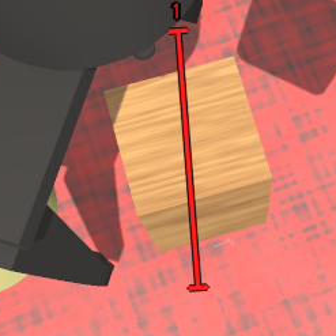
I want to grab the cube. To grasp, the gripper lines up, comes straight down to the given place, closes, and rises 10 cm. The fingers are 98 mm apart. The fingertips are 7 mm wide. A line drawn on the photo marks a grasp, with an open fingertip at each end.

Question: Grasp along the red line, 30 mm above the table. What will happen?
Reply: It's held firmly, and lifts cleanly.
